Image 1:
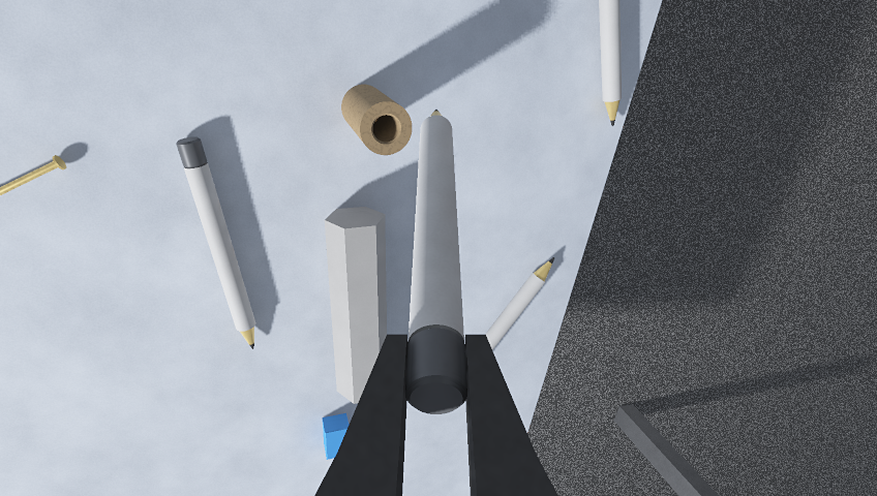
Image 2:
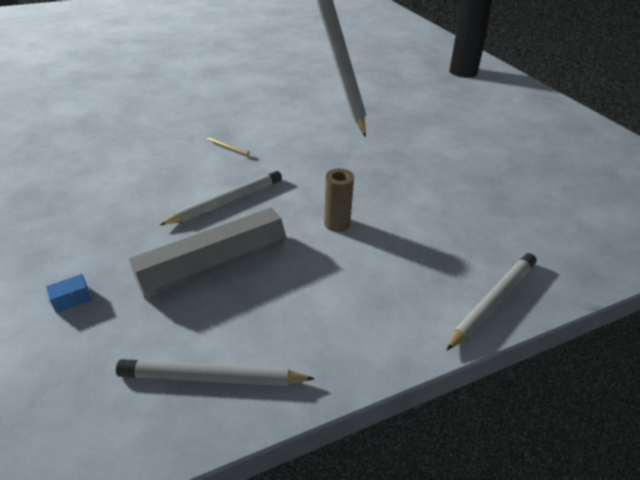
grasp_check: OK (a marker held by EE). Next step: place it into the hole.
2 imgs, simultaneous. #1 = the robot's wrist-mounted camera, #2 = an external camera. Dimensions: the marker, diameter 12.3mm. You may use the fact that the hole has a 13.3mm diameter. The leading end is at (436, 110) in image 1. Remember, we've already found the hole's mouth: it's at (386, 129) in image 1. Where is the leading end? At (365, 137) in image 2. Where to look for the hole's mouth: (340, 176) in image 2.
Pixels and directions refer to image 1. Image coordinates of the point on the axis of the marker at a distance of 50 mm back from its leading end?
(436, 170)
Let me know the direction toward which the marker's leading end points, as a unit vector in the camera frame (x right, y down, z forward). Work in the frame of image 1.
[0.00, -0.62, 0.79]
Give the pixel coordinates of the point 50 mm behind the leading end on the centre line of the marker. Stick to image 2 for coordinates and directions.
(348, 80)
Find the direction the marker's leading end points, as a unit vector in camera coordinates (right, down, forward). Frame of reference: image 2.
[0.32, 0.79, 0.52]
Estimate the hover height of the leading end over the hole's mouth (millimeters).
41.2 mm
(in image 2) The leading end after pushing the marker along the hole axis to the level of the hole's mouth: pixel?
(361, 177)
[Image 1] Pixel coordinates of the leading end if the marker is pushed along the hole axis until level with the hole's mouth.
(409, 94)
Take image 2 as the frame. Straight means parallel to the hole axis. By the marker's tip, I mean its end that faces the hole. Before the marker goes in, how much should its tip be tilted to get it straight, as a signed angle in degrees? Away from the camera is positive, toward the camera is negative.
+7°
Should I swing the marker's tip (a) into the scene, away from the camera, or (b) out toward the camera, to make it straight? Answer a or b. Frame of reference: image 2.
a
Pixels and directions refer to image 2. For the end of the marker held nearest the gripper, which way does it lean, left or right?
left
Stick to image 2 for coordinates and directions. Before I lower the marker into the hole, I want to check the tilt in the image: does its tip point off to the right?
Yes
